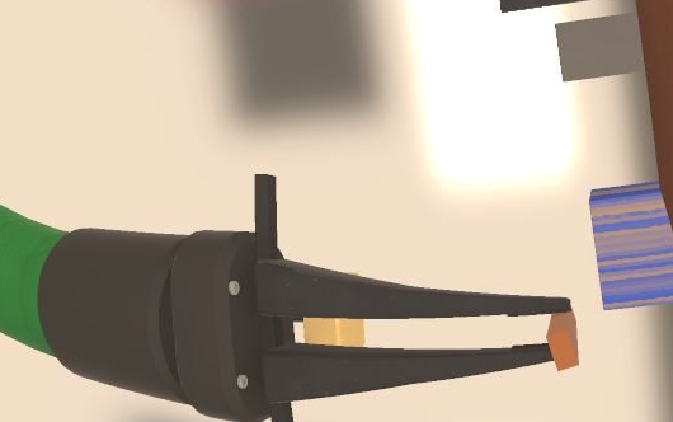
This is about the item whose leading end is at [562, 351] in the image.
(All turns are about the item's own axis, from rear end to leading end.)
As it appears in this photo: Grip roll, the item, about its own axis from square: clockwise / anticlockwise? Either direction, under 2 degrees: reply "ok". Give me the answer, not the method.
anticlockwise
